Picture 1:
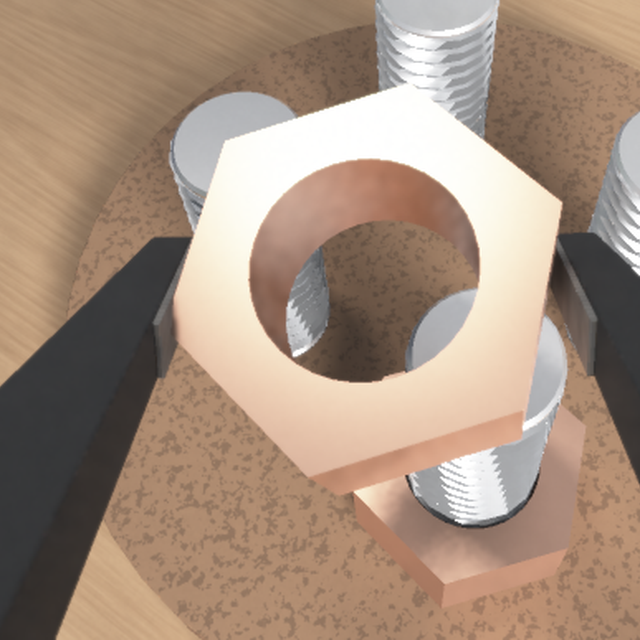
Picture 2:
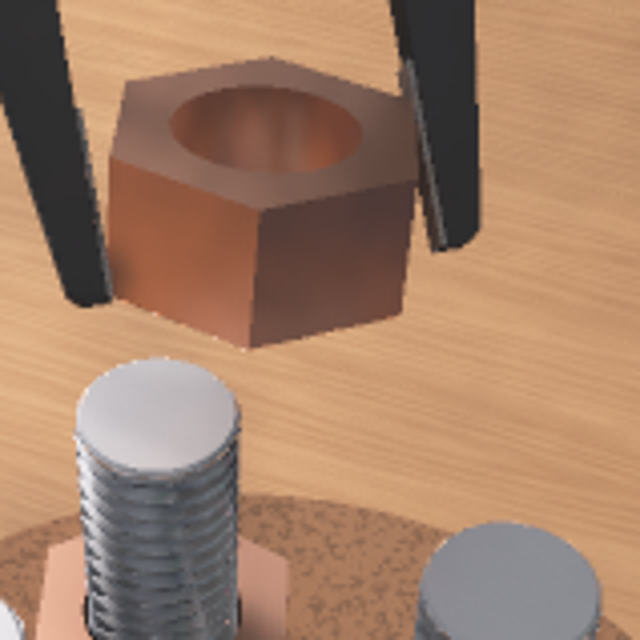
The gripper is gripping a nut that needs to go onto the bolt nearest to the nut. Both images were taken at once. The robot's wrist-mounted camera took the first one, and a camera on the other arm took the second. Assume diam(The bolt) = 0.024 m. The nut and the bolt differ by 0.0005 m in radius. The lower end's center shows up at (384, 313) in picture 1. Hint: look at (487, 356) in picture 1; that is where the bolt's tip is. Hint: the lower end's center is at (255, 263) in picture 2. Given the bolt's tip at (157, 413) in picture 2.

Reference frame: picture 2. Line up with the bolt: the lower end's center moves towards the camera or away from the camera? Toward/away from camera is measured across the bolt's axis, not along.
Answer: Towards
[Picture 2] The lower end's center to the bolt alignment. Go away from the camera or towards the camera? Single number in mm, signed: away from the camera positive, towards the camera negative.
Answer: -6.6
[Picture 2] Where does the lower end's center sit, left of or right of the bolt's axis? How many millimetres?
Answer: Right, 13.5 mm
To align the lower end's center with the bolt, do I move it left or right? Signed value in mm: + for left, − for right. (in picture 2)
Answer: 13.5
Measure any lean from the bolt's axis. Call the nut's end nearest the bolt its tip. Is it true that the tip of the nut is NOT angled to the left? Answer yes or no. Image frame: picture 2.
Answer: no
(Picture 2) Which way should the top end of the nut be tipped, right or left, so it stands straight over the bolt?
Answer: It should be tipped left.
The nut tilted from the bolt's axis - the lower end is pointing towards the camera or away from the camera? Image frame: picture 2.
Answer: Towards
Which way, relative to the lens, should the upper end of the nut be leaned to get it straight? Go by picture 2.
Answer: Toward the lens
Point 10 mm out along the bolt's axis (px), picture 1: (492, 326)
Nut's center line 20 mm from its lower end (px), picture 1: (363, 266)
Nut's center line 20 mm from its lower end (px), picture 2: (266, 130)
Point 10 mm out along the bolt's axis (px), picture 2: (155, 363)
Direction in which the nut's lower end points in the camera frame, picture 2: [-0.03, 0.83, 0.56]
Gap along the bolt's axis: 22.4 mm
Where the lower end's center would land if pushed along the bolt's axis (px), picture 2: (252, 379)
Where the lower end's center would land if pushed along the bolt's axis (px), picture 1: (387, 383)
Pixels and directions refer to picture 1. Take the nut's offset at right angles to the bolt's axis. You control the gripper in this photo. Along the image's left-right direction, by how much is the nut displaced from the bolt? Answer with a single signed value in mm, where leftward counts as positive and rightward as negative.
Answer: +14.1 mm
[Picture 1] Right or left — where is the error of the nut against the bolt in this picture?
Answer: Left
